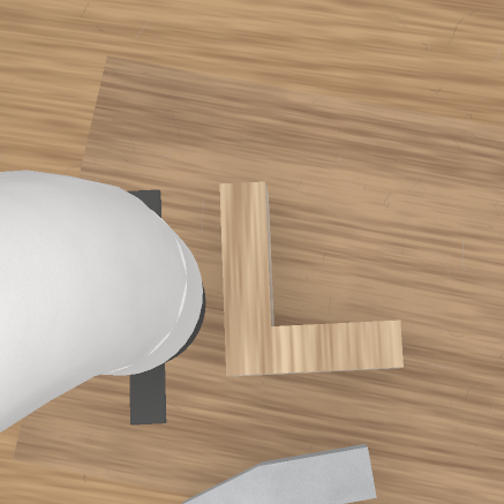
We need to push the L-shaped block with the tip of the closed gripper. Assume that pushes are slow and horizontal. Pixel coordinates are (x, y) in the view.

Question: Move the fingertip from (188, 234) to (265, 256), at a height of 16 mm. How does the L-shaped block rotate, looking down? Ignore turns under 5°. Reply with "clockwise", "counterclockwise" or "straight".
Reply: clockwise
